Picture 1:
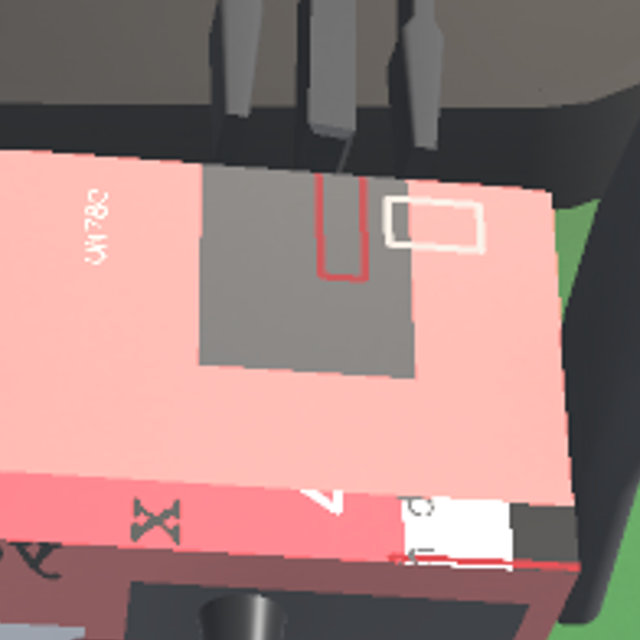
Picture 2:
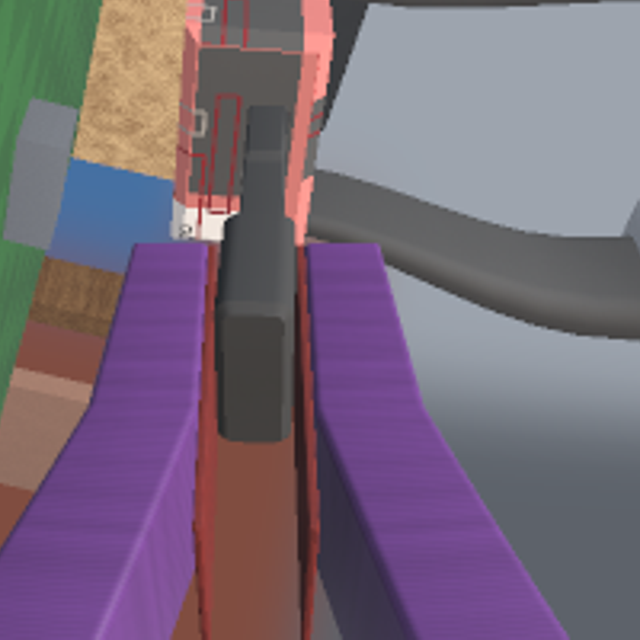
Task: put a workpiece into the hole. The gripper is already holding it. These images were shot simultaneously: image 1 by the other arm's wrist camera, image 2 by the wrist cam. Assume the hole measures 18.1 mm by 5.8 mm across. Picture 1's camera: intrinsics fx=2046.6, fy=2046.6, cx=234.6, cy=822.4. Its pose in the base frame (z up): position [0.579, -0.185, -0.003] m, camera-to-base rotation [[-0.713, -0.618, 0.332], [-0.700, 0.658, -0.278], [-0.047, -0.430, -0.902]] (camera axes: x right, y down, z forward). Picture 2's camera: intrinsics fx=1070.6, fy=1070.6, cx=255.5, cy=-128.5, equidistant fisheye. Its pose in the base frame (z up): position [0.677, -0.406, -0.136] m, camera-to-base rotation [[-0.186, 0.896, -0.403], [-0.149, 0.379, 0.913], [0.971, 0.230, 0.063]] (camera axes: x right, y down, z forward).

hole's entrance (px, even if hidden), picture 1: x=243, y=225
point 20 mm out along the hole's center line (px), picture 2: x=264, y=250
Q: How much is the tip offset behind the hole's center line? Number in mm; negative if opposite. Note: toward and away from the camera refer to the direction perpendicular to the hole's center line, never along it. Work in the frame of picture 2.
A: -5.9
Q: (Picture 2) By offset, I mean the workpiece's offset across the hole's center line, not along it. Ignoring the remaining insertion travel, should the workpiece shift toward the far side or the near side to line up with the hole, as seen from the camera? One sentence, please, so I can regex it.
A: It should shift toward the far side.
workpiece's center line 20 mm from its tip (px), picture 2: x=261, y=246
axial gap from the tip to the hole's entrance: 6.9 mm
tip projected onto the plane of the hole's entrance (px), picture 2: x=267, y=125
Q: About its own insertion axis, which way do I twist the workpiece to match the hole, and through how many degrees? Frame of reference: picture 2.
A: Clockwise, through 5 degrees.
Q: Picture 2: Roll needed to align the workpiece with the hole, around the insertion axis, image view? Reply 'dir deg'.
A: cw 5
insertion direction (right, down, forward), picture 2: [0.00, -0.36, 0.93]
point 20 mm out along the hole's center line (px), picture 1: x=244, y=13
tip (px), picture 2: x=267, y=154
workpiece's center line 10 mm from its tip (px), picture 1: x=325, y=57
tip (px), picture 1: x=324, y=156
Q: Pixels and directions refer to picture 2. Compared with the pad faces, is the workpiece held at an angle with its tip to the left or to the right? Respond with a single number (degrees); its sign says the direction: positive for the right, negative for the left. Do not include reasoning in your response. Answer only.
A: +2
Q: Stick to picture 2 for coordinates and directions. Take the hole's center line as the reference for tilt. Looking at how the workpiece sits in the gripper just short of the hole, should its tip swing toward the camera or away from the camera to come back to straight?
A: Its tip should swing 2° toward the camera.
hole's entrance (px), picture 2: x=263, y=159
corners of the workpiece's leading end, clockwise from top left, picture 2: x=248, y=105, x=286, y=105, x=285, y=200, x=249, y=199
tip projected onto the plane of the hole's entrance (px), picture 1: x=325, y=232
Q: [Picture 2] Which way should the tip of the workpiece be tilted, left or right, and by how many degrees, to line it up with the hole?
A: Left, 2 degrees
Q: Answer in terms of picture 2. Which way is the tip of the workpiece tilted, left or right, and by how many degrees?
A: Right, 2 degrees
